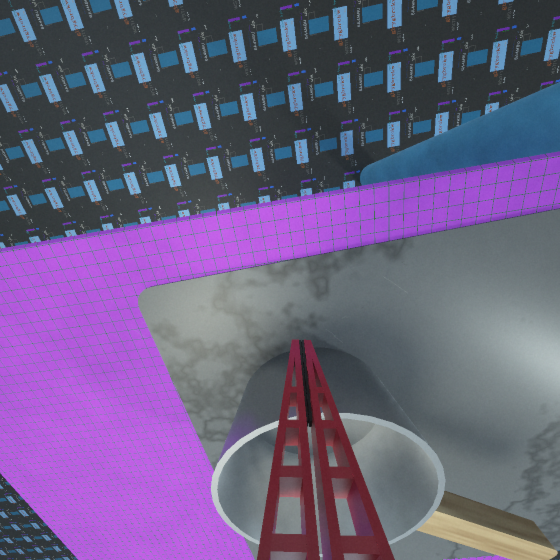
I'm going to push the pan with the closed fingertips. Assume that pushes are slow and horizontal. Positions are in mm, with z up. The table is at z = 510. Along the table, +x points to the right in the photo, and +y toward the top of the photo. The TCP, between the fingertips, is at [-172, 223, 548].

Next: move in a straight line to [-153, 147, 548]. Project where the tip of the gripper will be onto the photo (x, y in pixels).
[326, 445]

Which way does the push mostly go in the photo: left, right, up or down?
down

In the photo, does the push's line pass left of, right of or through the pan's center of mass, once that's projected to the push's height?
Through it

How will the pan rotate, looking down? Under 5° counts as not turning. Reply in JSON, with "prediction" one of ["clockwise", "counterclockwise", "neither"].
{"prediction": "neither"}

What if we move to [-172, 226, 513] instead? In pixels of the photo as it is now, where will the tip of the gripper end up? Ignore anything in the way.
[297, 307]

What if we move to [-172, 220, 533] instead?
[298, 331]

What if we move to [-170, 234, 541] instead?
[304, 317]

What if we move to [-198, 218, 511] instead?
[257, 316]
